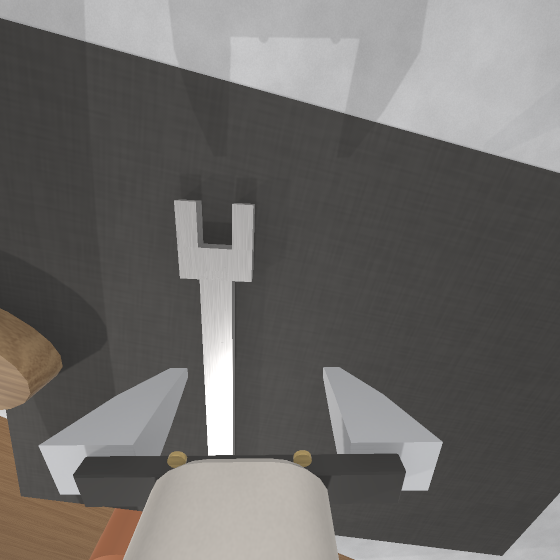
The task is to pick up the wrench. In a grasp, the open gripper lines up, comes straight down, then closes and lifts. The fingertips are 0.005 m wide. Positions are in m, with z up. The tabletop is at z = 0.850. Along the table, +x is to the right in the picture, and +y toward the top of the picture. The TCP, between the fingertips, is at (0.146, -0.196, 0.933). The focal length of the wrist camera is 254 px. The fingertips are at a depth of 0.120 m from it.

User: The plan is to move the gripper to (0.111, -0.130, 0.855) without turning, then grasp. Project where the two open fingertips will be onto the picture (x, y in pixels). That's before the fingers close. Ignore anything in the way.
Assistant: (161, 212) and (257, 212)

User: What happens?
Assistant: It swings in the fingers, since they grip too far from its center of mass.

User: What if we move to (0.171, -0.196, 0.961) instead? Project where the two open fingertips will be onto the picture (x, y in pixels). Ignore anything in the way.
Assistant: (230, 422) and (403, 421)

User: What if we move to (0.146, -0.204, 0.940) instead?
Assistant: (184, 398) and (324, 397)

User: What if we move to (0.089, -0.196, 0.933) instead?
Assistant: (64, 372) and (201, 371)

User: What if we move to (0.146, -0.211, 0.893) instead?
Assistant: (211, 347) and (310, 347)

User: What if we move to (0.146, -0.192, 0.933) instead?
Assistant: (187, 363) and (324, 363)

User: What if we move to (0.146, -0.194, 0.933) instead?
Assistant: (187, 368) and (323, 367)

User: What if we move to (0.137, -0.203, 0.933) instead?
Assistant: (170, 384) and (302, 383)

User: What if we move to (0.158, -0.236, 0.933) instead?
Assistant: (220, 433) and (341, 432)
